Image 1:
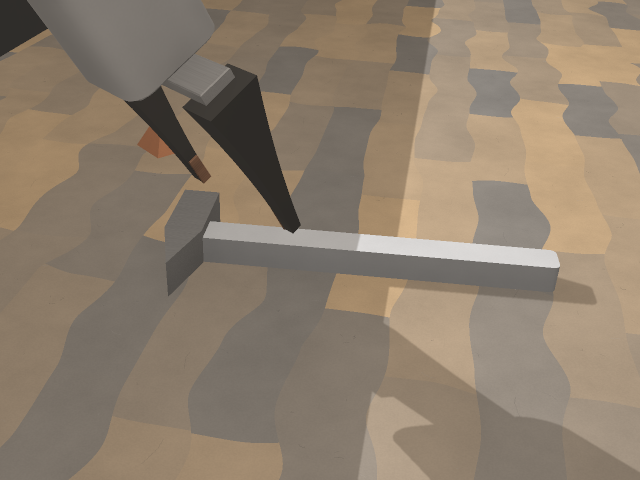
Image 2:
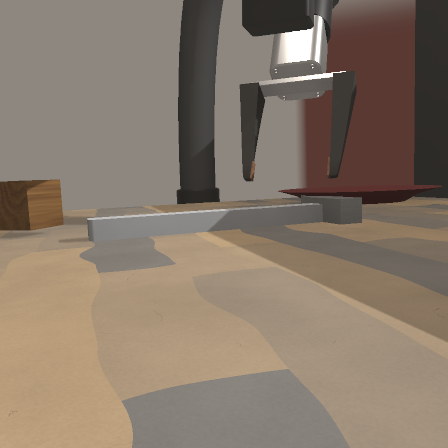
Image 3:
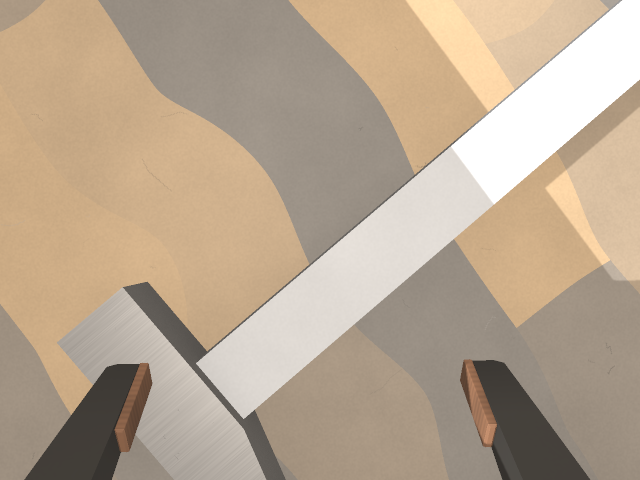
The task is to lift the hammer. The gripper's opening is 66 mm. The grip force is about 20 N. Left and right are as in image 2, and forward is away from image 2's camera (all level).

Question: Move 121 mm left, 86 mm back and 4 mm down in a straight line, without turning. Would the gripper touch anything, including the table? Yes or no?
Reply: No
